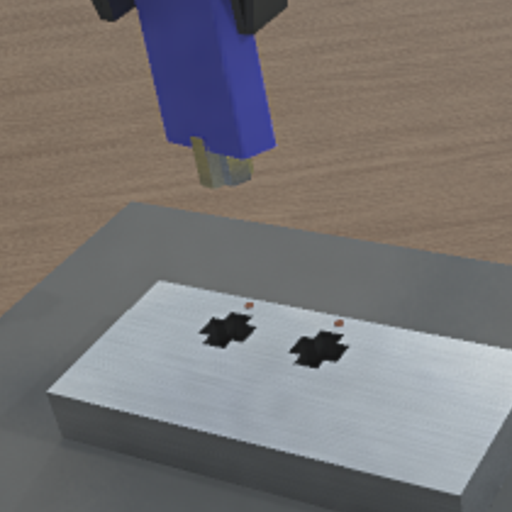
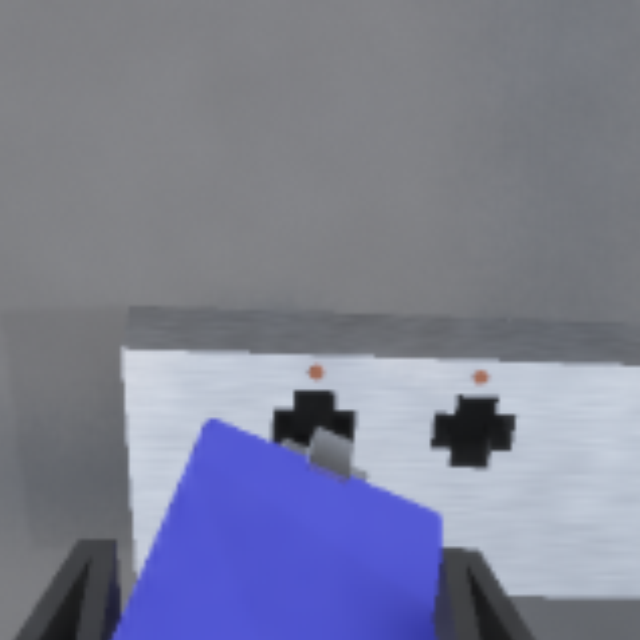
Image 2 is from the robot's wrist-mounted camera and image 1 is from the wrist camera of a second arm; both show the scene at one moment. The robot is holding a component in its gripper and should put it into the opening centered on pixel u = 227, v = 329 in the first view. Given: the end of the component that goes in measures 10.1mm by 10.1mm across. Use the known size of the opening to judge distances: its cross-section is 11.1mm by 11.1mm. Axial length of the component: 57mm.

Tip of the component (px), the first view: (228, 179)
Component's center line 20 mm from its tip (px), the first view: (207, 84)
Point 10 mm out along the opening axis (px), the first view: (217, 290)
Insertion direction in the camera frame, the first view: [0.12, 0.84, 0.52]
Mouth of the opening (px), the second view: (313, 428)
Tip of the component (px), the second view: (319, 471)
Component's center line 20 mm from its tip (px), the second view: (303, 549)
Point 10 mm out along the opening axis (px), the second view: (315, 468)
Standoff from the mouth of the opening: 29 mm
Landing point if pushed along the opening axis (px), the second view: (313, 348)
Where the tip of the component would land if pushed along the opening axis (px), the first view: (255, 296)

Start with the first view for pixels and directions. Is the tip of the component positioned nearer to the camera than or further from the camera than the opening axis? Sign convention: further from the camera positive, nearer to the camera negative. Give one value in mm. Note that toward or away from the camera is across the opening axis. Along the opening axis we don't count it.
9

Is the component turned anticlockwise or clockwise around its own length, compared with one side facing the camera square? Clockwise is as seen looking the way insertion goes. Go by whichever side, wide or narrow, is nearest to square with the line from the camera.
Anticlockwise

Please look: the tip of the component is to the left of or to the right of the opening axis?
Right

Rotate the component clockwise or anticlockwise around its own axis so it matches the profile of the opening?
Anticlockwise

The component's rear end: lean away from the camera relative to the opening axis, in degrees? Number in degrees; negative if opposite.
11

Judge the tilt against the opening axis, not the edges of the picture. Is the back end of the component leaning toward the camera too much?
No

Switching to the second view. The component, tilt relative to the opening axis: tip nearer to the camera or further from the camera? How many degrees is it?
Further, 10°

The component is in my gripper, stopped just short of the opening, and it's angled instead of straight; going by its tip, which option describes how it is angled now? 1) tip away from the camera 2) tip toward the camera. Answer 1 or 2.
1
